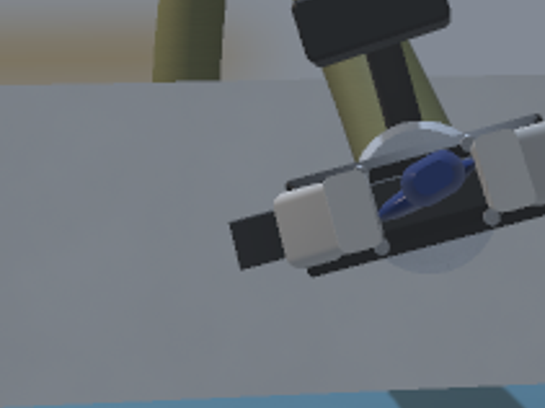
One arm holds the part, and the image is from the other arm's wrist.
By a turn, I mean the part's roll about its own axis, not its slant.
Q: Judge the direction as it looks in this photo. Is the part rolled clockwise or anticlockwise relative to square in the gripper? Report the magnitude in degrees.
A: anticlockwise, 14°
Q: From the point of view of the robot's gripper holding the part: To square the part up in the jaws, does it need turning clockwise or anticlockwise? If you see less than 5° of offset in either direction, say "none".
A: anticlockwise
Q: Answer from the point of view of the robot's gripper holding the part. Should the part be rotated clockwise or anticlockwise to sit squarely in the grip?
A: anticlockwise
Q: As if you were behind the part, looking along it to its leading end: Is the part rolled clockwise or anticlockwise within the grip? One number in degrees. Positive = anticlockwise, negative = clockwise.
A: -14
